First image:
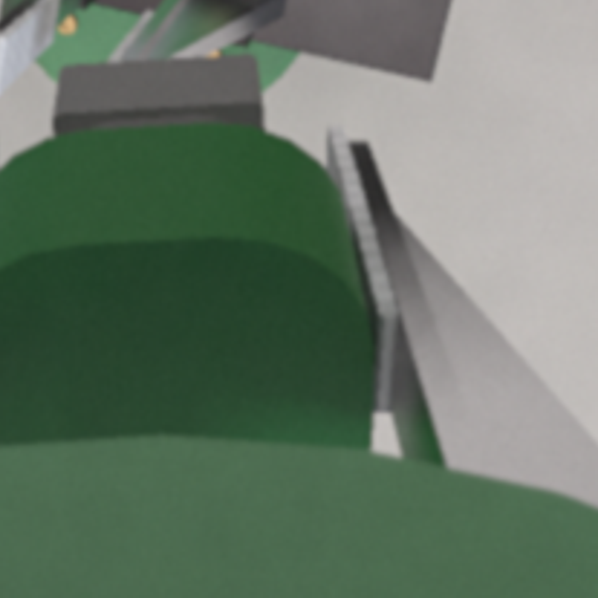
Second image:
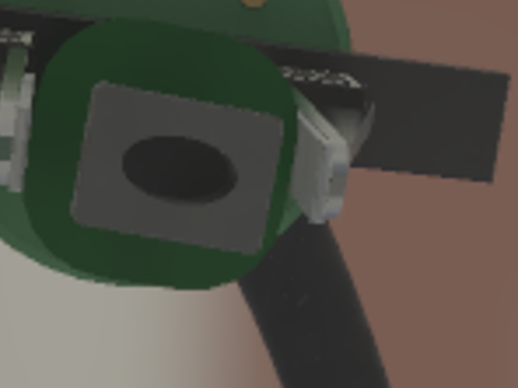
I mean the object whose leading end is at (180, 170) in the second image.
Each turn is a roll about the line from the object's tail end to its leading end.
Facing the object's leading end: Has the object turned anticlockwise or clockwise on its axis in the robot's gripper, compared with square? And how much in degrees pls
4° clockwise
